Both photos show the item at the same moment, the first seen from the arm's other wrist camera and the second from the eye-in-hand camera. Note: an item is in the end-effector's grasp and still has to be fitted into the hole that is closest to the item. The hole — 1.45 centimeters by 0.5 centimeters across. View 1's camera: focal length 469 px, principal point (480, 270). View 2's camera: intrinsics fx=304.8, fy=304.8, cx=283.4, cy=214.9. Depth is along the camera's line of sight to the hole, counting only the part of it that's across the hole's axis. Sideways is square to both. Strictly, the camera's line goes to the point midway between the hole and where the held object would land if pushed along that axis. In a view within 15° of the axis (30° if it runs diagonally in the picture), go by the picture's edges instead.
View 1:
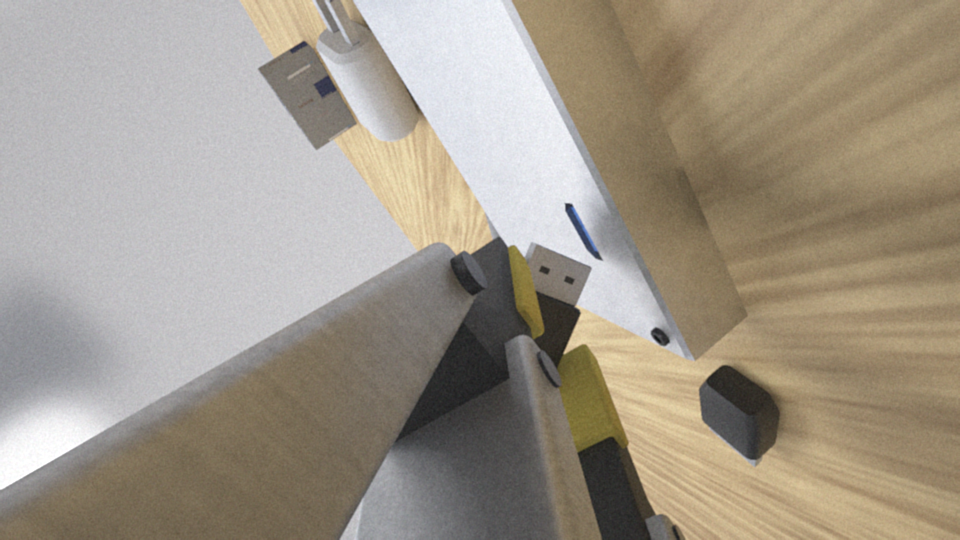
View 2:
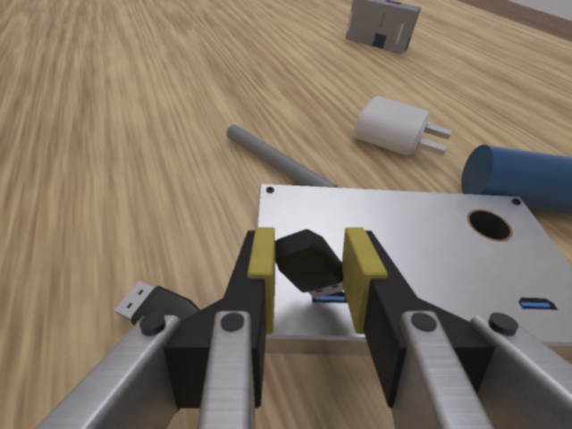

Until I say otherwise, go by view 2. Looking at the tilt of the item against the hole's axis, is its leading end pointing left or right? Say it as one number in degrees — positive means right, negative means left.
31
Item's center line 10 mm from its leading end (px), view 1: (541, 298)
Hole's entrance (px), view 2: (330, 296)
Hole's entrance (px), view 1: (581, 231)

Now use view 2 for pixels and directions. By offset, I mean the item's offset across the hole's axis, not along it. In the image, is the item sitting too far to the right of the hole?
No

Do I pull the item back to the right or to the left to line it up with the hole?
right
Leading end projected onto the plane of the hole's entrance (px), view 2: (328, 297)
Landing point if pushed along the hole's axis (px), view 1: (584, 235)
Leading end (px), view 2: (331, 288)
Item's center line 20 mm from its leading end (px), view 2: (306, 260)
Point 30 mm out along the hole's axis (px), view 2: (347, 250)

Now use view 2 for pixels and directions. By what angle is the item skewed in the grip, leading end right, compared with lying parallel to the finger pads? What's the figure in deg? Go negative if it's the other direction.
30
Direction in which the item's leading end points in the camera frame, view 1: [0.38, -0.92, -0.07]
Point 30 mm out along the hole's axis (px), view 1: (467, 319)
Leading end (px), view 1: (560, 253)
